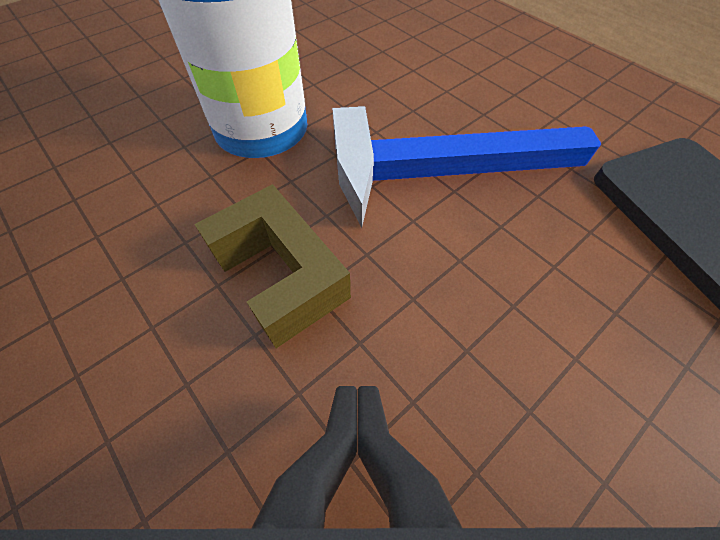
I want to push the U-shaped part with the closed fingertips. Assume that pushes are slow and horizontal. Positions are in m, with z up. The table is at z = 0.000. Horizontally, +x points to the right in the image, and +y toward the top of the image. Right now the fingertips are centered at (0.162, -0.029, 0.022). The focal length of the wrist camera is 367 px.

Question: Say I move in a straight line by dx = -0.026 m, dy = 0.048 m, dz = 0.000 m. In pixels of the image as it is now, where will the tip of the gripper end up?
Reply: (301, 291)

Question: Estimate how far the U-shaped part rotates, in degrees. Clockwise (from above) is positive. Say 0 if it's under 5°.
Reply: 0

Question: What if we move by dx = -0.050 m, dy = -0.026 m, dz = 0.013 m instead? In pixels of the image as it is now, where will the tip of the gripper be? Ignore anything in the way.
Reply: (208, 471)

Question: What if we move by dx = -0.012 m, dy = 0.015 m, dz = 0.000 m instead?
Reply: (328, 360)
